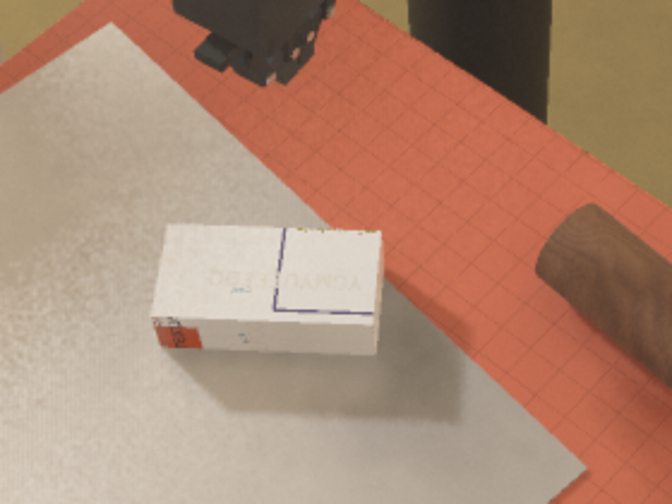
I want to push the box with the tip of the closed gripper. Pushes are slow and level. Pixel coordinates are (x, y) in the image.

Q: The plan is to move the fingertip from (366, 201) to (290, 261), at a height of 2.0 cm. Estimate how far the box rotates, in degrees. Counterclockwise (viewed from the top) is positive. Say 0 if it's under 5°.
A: -23
